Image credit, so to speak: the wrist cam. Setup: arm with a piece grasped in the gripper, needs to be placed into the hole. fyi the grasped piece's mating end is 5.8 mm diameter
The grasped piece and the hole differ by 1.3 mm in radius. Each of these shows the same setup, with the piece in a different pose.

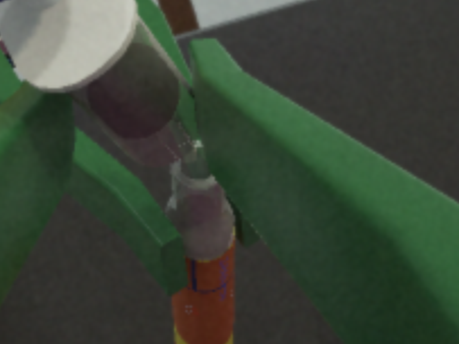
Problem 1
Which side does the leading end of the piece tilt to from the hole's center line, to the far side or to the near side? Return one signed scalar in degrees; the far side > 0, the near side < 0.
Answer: 11.2

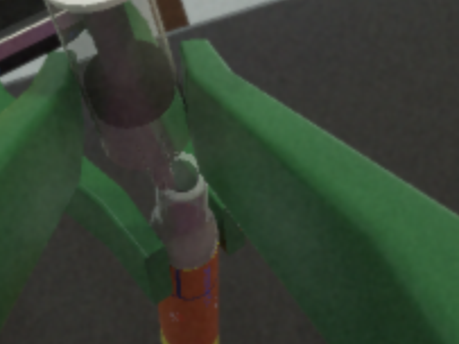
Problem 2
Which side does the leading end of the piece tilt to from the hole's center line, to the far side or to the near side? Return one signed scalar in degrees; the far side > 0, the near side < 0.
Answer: -5.0

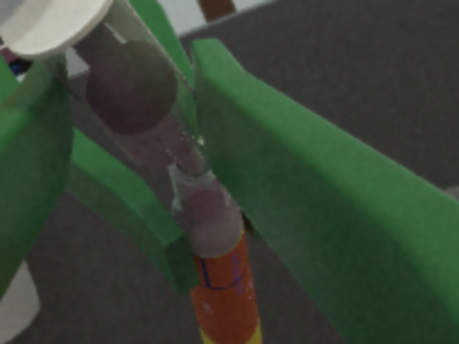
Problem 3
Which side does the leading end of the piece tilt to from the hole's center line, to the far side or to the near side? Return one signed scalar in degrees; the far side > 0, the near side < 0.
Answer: 0.4

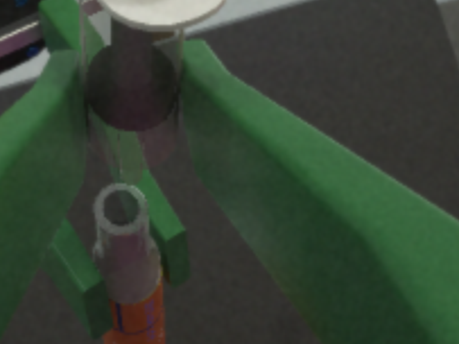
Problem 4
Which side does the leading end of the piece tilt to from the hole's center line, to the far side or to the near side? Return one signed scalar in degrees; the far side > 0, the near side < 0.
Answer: 0.0

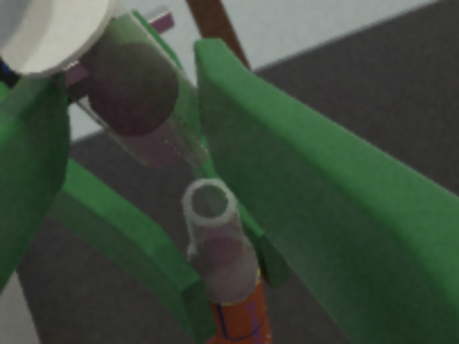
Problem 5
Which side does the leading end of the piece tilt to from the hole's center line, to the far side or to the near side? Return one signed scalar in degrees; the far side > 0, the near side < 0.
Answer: 8.8

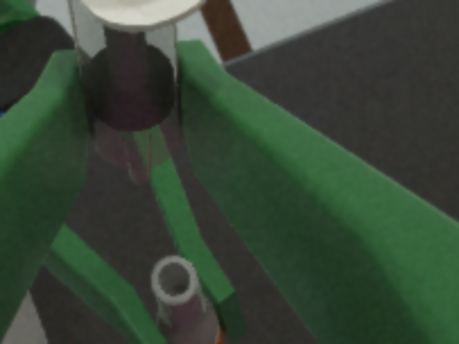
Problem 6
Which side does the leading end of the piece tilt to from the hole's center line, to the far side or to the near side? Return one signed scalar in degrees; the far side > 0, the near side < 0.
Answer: 2.0
